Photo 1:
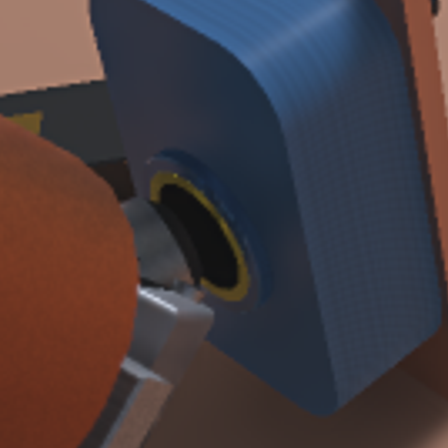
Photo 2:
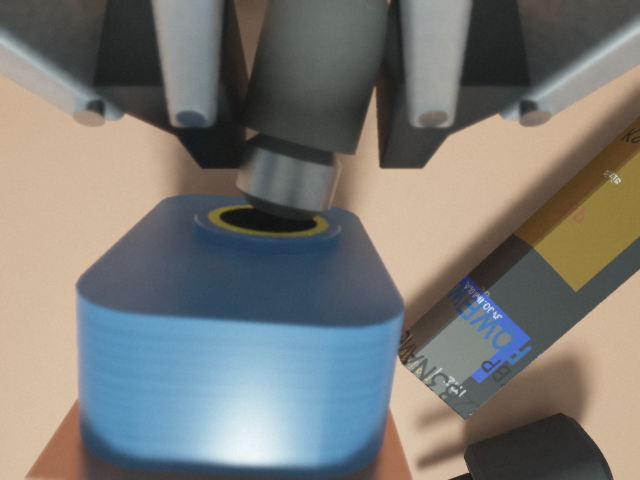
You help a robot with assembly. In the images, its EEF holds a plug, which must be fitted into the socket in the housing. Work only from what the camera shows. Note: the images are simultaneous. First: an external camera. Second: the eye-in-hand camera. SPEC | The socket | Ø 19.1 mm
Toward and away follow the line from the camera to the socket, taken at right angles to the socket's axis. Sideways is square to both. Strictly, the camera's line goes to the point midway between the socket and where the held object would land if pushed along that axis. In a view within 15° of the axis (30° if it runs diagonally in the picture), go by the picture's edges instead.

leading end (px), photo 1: [180, 242]
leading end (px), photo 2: [280, 209]
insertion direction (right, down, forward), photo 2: [-0.10, 0.96, 0.27]

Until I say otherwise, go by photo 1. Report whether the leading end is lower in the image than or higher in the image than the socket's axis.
higher

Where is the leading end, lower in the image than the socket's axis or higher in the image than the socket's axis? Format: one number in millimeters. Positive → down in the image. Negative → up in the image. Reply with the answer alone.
-1

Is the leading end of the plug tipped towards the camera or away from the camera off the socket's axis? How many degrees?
towards, 7°

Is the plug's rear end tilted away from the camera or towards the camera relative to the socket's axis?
away
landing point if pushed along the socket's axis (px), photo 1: [191, 234]

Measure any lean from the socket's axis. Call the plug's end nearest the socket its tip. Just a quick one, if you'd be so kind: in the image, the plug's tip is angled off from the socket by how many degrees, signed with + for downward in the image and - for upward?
+6°
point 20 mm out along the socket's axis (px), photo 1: [88, 311]
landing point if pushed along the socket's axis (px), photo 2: [279, 219]
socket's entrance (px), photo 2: [268, 219]
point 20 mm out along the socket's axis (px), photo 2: [277, 114]
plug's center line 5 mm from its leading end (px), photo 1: [150, 258]
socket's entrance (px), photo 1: [198, 236]

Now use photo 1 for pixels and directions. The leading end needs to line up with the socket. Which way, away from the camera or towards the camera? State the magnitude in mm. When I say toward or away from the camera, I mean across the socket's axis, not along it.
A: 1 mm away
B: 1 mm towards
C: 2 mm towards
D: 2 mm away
C

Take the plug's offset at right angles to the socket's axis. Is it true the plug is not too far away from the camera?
No
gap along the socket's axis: 2 mm
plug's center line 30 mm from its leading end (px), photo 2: [320, 51]
